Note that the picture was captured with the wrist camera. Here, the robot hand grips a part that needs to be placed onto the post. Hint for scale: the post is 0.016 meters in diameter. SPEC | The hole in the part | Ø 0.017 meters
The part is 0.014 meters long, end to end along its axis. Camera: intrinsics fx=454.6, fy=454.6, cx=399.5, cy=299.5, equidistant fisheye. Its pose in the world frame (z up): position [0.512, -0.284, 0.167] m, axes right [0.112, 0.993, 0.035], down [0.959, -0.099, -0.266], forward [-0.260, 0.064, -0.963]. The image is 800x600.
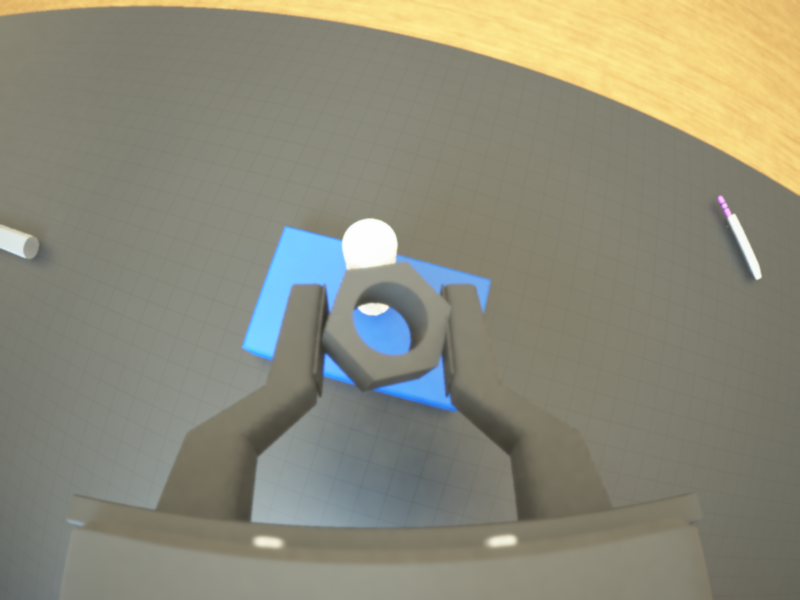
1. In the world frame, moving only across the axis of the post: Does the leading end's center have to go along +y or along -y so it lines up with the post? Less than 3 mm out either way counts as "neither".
neither

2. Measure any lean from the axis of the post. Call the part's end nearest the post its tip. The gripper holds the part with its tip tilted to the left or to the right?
The tip is tilted to the left.

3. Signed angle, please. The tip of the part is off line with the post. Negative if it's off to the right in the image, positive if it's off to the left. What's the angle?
15°

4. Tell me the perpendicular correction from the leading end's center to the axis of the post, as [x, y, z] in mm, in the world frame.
[-29.2, 0.5, 0.0]

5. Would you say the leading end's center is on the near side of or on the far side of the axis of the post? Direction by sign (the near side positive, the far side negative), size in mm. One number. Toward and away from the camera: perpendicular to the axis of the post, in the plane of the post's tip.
+29.2

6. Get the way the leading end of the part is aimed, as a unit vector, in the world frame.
[0.09, -0.25, -0.96]

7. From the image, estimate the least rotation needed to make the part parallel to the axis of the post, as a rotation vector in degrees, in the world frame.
[15, 5, 0]

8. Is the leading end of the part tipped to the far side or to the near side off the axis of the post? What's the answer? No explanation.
Near side

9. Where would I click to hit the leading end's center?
(377, 335)

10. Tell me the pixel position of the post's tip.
(369, 242)

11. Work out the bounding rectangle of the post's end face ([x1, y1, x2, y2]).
[344, 220, 394, 266]

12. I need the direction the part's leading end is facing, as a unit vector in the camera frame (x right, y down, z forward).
[-0.28, 0.37, 0.89]

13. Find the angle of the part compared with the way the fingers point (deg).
71 degrees

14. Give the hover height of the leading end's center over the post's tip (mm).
10.7 mm

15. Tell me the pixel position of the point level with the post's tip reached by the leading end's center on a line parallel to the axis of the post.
(377, 343)

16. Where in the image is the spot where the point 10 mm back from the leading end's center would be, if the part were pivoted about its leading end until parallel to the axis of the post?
(376, 327)

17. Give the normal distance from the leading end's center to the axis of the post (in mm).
29.2 mm
